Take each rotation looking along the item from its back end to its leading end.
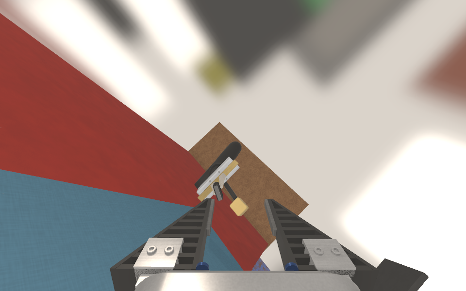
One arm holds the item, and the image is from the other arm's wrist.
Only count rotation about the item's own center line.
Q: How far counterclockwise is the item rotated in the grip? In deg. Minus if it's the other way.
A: +27
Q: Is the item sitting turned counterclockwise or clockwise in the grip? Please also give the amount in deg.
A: counterclockwise, 27°
